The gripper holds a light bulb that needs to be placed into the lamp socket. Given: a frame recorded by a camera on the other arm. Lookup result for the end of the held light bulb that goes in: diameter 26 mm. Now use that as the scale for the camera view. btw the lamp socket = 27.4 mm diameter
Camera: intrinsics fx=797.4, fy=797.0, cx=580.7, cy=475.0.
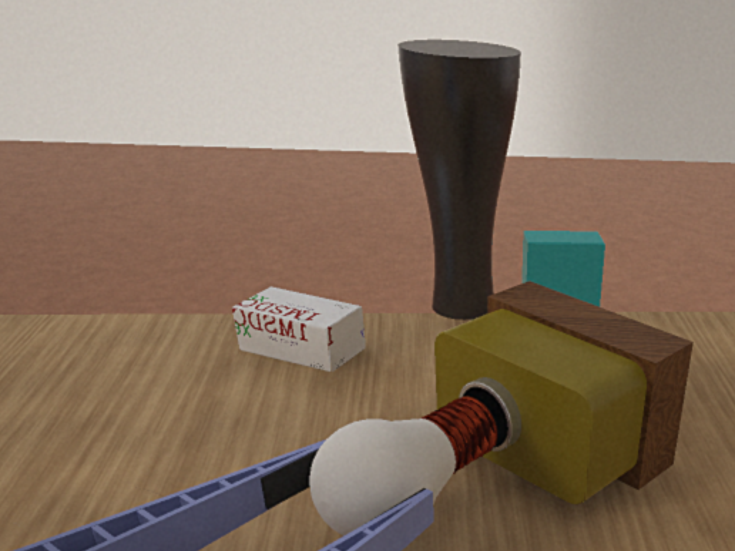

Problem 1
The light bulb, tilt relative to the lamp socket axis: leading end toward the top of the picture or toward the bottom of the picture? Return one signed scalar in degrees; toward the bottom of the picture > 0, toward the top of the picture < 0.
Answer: -1.7
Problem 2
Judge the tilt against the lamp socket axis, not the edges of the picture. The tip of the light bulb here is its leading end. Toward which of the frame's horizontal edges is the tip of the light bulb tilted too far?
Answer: Toward the top edge
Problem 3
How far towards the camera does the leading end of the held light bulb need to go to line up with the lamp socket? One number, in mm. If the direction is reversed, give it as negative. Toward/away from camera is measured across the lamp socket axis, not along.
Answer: -0.9
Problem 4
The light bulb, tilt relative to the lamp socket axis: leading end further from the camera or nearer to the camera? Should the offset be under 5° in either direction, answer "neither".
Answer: neither
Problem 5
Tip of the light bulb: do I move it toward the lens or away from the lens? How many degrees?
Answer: Toward the lens, 2.5°
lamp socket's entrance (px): (484,417)
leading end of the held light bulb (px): (475,424)
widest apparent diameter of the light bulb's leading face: 57 px
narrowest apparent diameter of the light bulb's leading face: 36 px
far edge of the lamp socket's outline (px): (466,426)
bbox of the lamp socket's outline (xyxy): [461, 386, 508, 447]
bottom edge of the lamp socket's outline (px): (499,446)
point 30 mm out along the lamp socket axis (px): (430,445)
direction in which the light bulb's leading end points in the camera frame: [0.58, -0.43, 0.70]
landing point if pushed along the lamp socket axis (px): (486,418)
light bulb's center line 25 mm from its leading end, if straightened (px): (430,447)
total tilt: 3.0°
